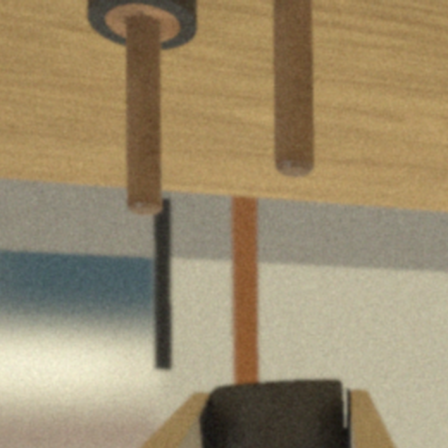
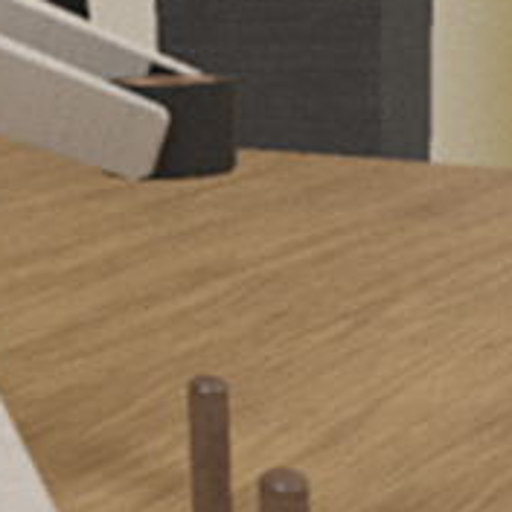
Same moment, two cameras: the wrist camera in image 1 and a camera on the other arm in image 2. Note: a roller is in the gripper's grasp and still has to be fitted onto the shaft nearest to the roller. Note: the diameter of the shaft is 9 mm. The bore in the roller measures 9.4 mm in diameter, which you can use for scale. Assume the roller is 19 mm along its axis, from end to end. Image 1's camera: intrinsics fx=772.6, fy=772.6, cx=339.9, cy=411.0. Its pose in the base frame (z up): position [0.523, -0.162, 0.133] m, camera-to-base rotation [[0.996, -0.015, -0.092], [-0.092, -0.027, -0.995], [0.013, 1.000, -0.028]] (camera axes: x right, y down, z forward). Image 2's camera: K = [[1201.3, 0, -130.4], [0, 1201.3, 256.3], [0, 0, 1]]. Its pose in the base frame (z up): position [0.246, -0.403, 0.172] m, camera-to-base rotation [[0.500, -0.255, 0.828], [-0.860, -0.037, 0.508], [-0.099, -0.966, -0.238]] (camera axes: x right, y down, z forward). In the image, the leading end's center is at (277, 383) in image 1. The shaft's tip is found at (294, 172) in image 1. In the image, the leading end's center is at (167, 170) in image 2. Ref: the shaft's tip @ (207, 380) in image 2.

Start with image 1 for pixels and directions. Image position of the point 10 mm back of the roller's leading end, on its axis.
(280, 430)
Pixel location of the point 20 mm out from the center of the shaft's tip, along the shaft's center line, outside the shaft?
(295, 260)
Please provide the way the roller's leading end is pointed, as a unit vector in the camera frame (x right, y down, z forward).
[-0.07, -1.00, 0.01]
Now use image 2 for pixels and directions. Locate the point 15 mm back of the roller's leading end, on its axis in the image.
(167, 99)
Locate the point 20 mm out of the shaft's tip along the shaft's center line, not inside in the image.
(204, 294)
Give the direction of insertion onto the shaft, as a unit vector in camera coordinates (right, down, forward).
[0.10, 0.97, 0.24]
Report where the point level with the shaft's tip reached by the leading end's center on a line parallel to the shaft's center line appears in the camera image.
(176, 383)
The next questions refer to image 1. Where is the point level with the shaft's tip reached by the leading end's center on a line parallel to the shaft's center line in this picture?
(275, 163)
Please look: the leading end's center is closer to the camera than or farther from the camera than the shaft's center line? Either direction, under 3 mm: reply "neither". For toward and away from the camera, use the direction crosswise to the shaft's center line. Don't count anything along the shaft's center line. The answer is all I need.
closer
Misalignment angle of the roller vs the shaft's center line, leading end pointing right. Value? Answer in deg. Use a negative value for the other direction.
-3
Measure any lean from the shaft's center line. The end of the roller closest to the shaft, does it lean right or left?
It leans left.
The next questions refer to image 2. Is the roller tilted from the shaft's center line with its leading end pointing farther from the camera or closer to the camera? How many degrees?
closer, 2 degrees
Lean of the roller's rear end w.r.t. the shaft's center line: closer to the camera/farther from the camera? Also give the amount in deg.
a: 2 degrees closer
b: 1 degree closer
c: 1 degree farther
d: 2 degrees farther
d
